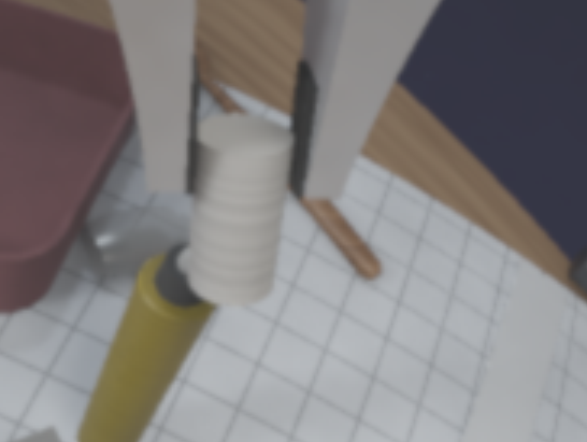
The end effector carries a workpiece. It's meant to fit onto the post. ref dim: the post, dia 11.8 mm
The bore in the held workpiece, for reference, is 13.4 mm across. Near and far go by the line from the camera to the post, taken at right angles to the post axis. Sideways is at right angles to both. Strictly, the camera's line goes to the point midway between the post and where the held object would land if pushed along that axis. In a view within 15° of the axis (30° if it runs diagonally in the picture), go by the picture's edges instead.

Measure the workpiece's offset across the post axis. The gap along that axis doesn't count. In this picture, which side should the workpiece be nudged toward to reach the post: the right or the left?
It should be nudged toward the left.

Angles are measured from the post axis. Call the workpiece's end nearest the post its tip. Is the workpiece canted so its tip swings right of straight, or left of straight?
Right

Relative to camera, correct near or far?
Far

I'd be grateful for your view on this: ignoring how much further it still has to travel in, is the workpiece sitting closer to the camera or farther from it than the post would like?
closer

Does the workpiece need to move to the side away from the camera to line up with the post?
Yes

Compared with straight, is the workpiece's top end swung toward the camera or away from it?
The top end is swung away from the camera.

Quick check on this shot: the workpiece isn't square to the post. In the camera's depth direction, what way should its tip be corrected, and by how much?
Away from the camera, 11°
